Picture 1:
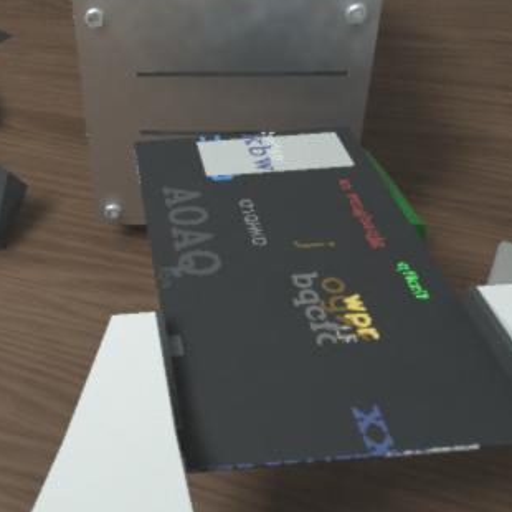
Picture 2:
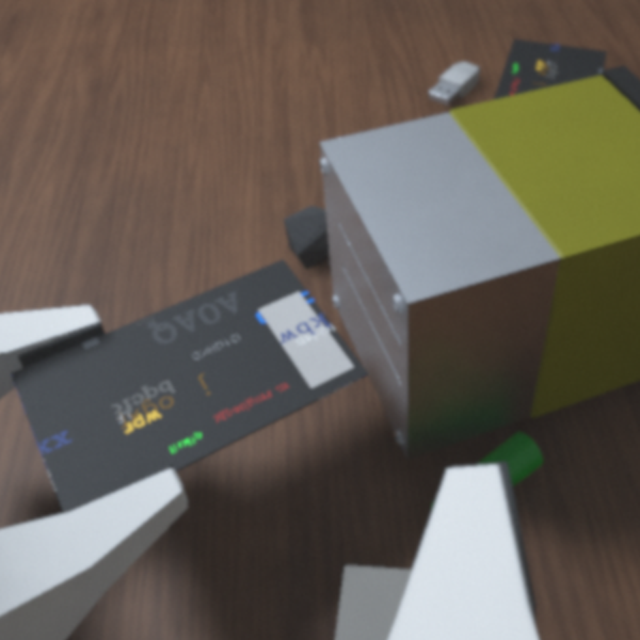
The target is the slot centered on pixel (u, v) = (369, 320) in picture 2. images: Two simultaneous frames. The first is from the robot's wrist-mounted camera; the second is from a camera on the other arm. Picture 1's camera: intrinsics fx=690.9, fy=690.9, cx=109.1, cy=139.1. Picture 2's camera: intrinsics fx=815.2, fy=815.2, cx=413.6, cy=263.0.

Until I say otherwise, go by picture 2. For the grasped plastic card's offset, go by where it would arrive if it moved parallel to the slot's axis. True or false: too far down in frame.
False

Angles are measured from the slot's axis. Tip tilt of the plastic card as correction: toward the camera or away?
As correction, the tip should be tilted 7.0° toward the camera.

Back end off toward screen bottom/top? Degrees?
Toward screen bottom, 8.2°

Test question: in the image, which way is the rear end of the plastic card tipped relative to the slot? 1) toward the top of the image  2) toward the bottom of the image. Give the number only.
2

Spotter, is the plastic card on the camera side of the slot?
Yes
